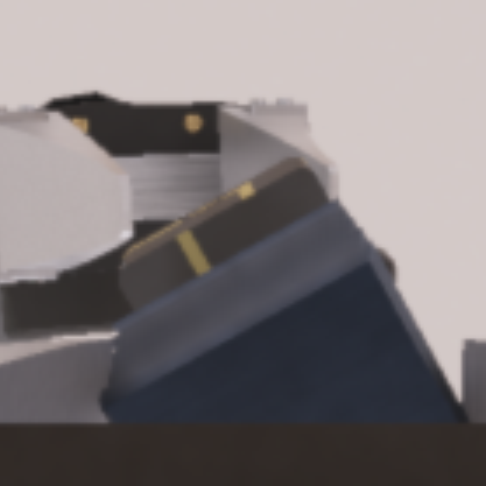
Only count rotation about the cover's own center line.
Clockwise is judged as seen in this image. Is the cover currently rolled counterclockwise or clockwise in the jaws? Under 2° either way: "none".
counterclockwise
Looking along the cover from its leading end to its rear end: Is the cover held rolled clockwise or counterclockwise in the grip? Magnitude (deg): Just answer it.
clockwise, 29.1°
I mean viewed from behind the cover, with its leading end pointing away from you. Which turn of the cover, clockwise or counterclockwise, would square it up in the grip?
clockwise
